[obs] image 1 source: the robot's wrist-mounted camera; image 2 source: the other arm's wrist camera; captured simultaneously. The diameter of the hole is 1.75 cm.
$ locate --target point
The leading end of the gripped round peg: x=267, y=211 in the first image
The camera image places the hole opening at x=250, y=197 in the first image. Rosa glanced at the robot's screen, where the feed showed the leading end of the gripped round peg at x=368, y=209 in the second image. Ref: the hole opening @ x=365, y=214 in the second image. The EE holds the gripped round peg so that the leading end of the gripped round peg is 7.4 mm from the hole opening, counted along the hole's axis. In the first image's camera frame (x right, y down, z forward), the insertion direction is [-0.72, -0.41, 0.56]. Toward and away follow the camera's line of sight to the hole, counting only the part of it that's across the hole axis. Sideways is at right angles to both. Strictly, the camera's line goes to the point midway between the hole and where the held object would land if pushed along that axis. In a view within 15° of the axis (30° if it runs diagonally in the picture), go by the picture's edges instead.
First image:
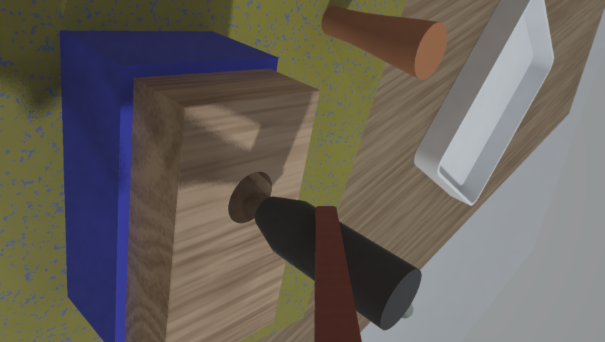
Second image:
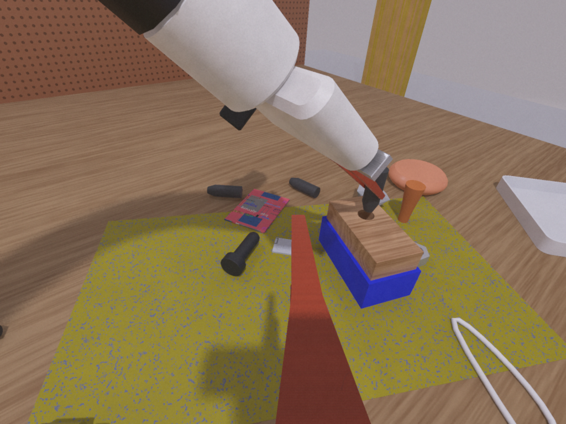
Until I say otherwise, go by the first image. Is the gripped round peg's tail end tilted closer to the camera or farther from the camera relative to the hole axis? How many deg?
0 degrees
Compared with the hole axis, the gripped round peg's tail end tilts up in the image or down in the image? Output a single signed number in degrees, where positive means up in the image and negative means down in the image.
0
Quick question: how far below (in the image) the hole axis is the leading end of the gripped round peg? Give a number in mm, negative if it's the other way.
+0.7
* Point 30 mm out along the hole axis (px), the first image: x=324, y=246
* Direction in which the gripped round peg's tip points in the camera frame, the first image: [-0.72, -0.40, 0.56]
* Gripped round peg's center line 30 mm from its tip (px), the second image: x=375, y=184
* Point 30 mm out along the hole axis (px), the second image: x=372, y=190
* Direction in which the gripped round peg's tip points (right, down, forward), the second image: [-0.05, 0.80, 0.60]
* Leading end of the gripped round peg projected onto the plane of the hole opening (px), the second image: x=366, y=215
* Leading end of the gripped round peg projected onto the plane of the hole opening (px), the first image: x=251, y=200
